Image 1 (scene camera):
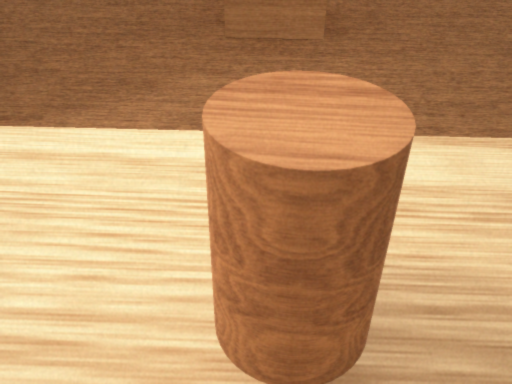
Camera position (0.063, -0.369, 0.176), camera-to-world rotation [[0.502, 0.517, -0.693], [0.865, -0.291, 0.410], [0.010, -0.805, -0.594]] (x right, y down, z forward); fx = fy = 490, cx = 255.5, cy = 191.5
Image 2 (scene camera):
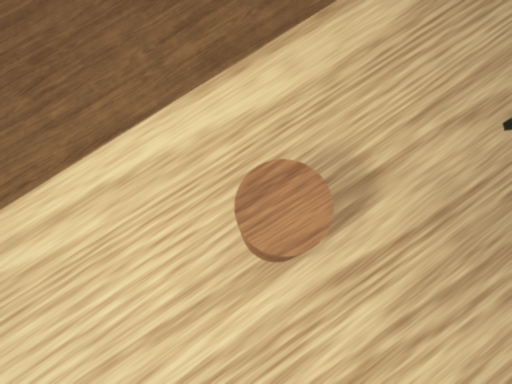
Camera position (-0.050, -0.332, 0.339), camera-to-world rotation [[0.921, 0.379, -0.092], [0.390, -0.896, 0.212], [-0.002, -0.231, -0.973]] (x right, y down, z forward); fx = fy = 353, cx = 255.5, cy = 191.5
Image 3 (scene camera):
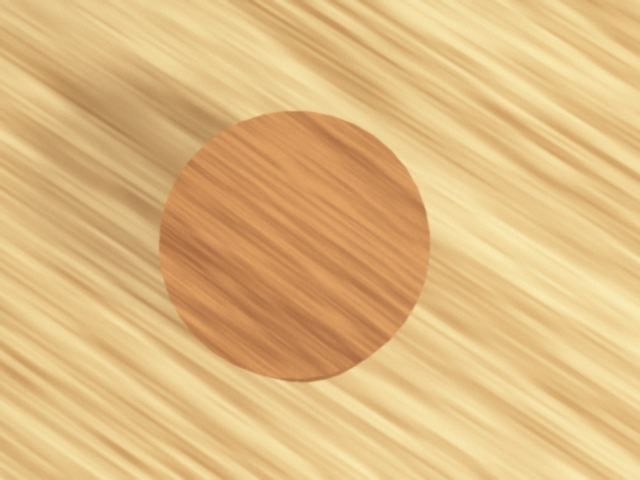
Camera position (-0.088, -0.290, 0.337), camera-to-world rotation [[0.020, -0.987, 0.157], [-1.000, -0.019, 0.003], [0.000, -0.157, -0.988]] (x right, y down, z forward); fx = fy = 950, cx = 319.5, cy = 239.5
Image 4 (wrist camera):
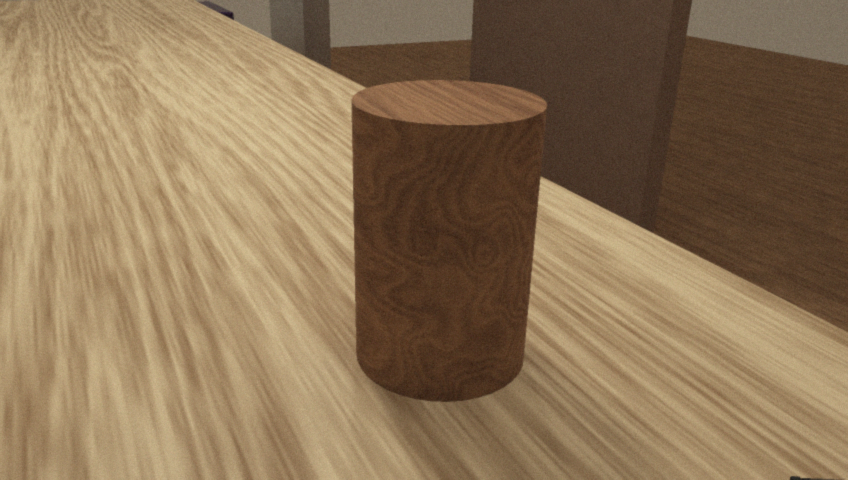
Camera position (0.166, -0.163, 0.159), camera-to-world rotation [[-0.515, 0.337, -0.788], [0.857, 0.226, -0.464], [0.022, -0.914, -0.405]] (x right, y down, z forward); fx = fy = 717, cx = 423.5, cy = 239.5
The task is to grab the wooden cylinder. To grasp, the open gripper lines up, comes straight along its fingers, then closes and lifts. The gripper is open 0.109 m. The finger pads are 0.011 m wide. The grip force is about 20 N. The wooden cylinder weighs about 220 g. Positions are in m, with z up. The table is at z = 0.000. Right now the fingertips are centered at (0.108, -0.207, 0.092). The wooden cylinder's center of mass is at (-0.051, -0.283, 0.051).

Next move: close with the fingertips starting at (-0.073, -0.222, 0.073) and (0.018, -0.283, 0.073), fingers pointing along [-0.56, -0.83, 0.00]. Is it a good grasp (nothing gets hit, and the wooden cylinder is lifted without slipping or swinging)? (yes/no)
no
